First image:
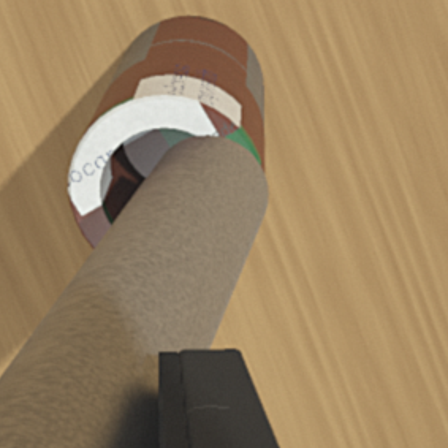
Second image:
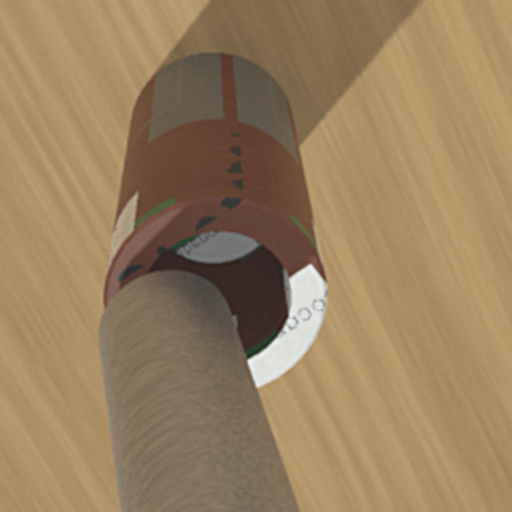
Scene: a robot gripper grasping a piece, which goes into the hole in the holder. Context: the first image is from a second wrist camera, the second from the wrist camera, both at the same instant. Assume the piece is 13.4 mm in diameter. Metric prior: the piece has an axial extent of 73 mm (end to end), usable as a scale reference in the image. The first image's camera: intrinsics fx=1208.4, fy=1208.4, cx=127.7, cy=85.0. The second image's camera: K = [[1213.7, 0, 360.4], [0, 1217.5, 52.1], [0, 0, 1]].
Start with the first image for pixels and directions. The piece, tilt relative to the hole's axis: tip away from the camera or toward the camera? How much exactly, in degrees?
Toward, 2 deg
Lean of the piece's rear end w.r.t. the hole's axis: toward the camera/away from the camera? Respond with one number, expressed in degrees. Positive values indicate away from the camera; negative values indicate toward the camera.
2
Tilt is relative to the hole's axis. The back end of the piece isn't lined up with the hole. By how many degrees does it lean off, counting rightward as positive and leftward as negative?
-8°
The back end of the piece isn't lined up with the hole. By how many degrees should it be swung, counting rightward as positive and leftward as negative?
+8°
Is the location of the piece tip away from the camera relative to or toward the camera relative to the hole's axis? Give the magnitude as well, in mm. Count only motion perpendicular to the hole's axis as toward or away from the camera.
Toward, 2.1 mm
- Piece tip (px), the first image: [209, 191]
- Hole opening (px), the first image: [165, 191]
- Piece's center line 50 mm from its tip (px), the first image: [87, 410]
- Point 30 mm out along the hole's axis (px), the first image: [141, 297]
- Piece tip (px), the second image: [165, 331]
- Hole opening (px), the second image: [216, 300]
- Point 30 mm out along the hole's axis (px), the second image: [221, 483]
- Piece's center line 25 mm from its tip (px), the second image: [201, 479]
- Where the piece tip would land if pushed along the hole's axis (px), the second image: [166, 316]
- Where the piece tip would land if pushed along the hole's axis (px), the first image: [210, 182]
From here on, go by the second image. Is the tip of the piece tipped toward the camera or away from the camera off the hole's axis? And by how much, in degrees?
Away, 1 deg
